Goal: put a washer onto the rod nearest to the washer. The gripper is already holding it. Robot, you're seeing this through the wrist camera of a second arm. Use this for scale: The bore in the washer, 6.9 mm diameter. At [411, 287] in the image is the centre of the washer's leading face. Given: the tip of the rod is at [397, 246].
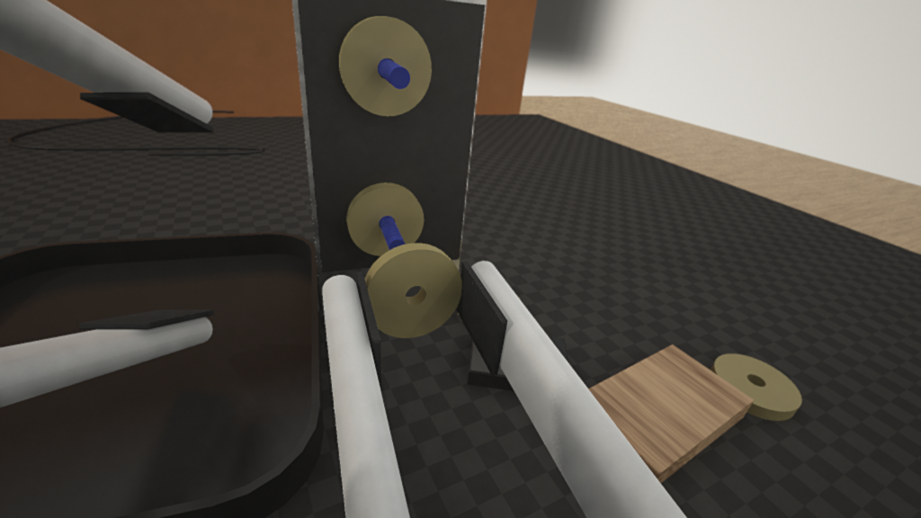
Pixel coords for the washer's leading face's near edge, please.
[393, 247]
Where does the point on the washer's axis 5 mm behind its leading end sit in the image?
[415, 294]
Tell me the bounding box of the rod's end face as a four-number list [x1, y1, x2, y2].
[389, 239, 405, 254]
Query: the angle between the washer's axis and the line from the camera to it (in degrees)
32 degrees
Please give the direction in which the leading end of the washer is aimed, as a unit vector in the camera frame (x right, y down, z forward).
[-0.37, -0.40, 0.84]
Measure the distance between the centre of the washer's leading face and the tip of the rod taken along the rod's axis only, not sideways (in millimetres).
26.2 mm
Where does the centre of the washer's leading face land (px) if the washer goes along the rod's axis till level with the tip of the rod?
[395, 249]
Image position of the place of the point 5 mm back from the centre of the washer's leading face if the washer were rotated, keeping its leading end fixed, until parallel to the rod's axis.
[414, 296]
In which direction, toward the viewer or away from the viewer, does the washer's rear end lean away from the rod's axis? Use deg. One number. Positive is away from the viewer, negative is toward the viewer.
-5
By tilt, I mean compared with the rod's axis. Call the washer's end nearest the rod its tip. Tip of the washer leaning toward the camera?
No
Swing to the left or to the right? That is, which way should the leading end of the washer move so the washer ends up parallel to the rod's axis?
Right
